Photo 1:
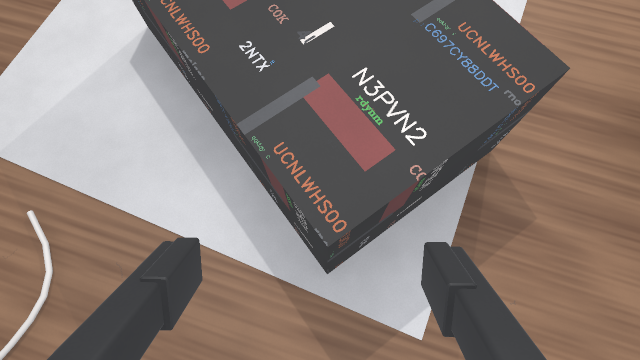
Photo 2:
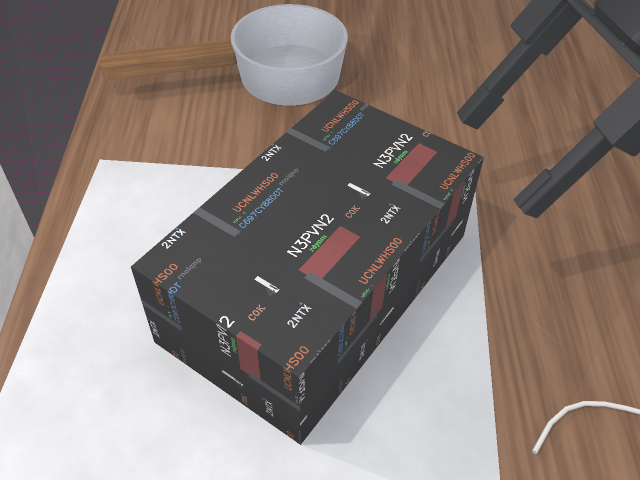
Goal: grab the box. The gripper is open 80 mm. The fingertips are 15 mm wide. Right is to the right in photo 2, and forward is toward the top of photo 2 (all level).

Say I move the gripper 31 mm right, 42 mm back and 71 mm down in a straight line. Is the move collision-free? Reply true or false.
true
